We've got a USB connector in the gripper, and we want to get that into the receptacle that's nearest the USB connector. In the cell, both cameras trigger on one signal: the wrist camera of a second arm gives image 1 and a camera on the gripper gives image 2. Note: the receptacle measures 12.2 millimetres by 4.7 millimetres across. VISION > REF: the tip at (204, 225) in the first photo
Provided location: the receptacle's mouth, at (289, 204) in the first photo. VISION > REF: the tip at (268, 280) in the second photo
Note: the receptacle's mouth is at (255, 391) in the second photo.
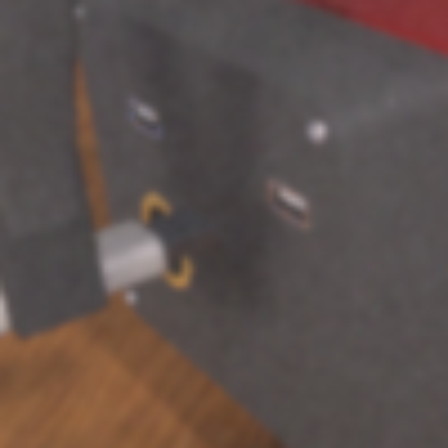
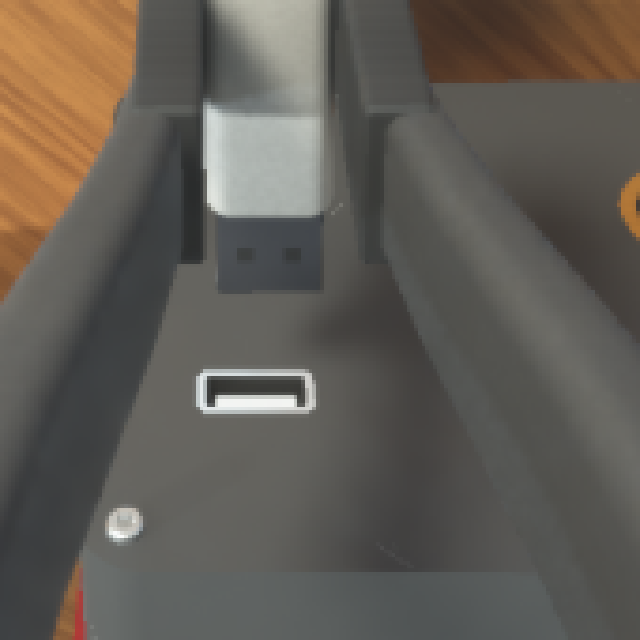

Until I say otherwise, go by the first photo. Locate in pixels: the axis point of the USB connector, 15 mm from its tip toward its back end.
(134, 251)
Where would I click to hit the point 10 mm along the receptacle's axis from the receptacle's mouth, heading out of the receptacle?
(245, 220)
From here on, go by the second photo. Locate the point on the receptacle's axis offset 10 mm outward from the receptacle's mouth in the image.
(255, 327)
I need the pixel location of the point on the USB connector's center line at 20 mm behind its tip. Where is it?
(269, 137)
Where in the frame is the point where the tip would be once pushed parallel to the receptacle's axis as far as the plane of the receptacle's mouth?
(268, 399)
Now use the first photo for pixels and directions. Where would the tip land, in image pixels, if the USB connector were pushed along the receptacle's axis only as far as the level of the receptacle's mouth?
(284, 196)
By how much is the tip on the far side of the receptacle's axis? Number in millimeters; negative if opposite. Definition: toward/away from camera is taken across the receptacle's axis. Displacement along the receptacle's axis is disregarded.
1
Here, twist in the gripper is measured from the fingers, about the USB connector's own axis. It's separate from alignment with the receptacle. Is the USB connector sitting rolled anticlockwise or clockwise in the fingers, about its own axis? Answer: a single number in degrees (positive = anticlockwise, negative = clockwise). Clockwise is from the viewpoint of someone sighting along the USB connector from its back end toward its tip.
0
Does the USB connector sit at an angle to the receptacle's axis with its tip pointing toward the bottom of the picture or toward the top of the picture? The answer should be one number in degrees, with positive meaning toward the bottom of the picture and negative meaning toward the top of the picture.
0
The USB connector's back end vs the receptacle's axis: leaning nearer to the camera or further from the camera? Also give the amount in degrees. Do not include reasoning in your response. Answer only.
0°
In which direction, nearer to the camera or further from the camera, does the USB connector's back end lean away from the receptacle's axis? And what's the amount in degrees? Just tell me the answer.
0°
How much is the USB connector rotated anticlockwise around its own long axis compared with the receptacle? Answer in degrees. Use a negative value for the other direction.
0
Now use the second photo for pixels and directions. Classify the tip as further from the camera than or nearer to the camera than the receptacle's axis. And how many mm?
nearer, 1 mm
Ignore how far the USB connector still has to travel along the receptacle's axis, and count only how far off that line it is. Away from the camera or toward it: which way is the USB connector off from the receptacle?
toward
